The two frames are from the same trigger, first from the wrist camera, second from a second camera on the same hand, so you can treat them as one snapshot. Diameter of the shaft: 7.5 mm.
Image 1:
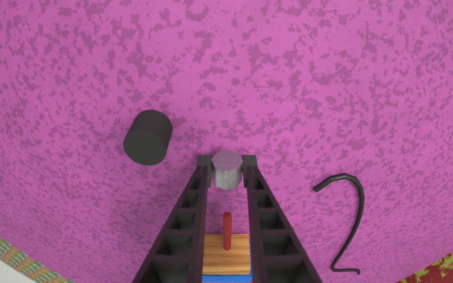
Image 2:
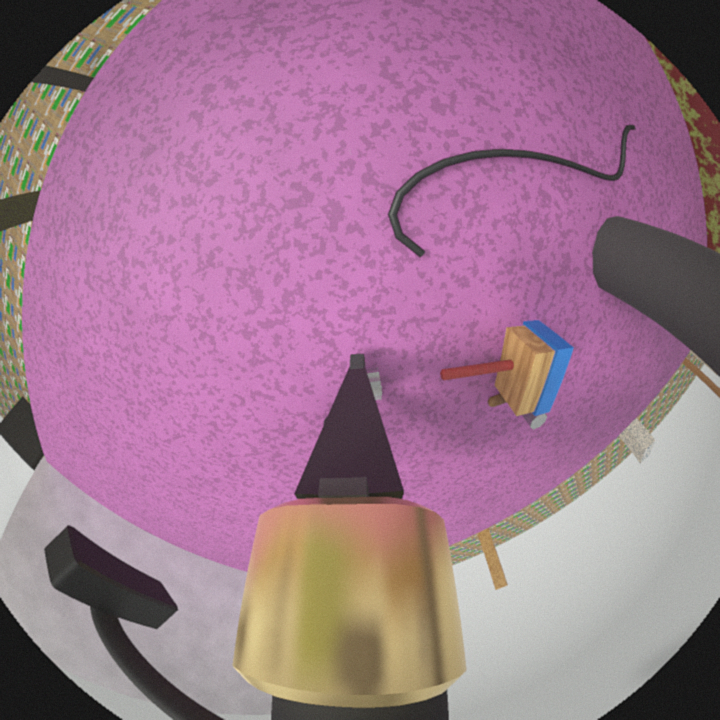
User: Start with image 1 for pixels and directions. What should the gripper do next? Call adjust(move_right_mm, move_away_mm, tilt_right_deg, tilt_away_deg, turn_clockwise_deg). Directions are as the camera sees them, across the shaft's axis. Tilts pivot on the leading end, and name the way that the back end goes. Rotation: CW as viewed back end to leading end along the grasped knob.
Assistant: adjust(0.0, 0.0, 0, 0, 0)
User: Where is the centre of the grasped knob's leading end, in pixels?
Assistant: (227, 179)
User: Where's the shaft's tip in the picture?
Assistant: (227, 214)
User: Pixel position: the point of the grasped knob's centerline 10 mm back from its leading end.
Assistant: (227, 168)
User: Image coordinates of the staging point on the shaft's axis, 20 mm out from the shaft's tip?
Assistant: (227, 198)
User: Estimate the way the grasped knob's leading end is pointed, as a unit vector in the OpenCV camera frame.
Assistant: [0.00, 0.80, 0.61]
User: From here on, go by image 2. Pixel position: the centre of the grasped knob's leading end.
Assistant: (379, 383)
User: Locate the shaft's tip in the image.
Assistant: (441, 375)
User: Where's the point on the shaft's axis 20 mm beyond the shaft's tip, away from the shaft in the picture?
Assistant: (411, 379)
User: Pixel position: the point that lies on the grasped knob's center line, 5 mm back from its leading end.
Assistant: (371, 384)
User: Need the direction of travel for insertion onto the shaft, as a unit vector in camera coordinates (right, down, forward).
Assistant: [0.99, -0.12, 0.02]
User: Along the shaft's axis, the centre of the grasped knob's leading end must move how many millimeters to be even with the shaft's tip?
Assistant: 40.6 mm
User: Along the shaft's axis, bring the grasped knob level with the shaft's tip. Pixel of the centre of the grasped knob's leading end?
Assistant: (441, 374)
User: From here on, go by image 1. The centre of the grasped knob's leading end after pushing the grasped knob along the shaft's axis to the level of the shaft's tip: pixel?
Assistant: (227, 214)
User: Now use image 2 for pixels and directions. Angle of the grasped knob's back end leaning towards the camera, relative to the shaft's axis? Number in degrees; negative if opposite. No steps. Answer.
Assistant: 0
